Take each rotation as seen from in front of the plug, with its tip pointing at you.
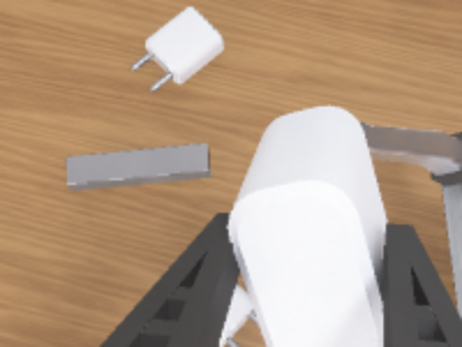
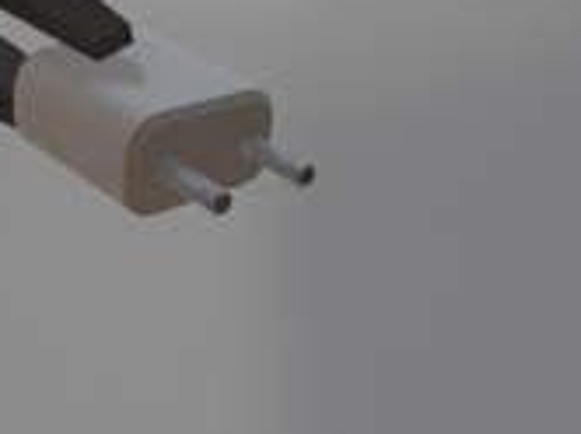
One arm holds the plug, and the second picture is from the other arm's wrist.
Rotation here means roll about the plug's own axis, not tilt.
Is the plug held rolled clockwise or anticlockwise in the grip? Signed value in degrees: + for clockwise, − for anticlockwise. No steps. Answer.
17
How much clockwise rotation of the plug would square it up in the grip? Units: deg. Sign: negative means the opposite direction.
-17
